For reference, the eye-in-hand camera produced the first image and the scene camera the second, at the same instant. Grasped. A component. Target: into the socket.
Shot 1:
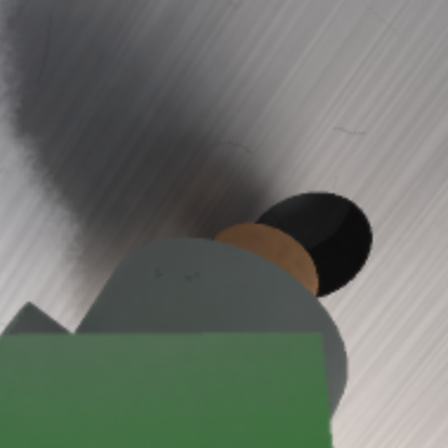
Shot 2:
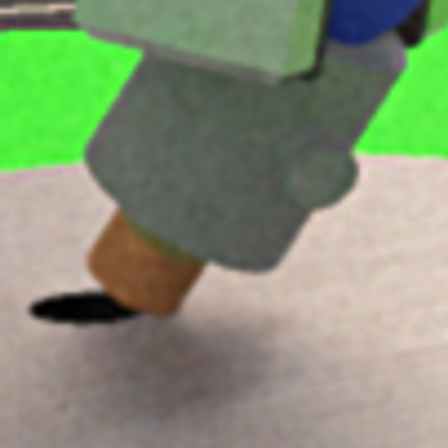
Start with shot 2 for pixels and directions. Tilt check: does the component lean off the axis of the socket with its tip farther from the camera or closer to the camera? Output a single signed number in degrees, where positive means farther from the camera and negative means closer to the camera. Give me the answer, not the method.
9
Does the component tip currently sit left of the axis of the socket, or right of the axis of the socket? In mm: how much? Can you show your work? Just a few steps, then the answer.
Tip at (130,286), socket at (89,307)
Gap along the axis ≈ 2.6 mm
Pushed straight in, it lands at (130,313)
Its miss has a component of 41.4 px right
Scale that way ≈ 10.83 px/mm
Offset = 41.4 / 10.83 = 3.8 mm
So: right, 3.8 mm
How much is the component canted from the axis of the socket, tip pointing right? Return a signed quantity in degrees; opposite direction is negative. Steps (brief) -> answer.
Tip at (130,286)
20 mm back along its center line: (240,113)
If it were straight, that would be at (127,77)
The difference has a component of 112.7 px right
At about 10.9 px/mm, that's 112.7 / 10.9 = 10.3 mm
Its back end leans asin(10.3 / 20) = 31° that way, so its tip points left
So: -31
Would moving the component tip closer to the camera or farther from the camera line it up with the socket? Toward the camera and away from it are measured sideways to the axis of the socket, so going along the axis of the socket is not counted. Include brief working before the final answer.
Shot 2: tip at (130,286), socket at (89,307)
Shot 1: tip at (264,267), socket at (308,247)
Let g be the gap along the axis, d the offset away from shot 2's camera, and s the offset to the right in shot 2
s ≈ 3.8 mm
In shot 2 it looks 1.9 mm out along the axis: 0.96 g + 0.28 d = 1.9
In shot 1 it looks 0.2 mm out along the axis: 0.6 g + 0.8 d + 0.11 s = 0.2
Solving: g = 2.6 mm, d = -2.2 mm
So: farther
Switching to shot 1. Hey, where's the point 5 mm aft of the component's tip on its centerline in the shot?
(243,304)
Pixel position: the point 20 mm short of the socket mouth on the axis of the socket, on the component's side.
(364,391)
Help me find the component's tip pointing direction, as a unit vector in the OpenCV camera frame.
[0.39, -0.66, 0.65]
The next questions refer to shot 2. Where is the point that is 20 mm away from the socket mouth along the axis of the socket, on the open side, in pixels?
(85,100)
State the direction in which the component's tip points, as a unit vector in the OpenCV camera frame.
[-0.54, 0.82, 0.19]
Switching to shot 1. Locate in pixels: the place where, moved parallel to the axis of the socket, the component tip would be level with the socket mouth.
(258,250)
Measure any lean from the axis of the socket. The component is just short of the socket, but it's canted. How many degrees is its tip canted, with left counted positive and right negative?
-32°
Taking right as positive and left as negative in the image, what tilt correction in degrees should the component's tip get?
-32°
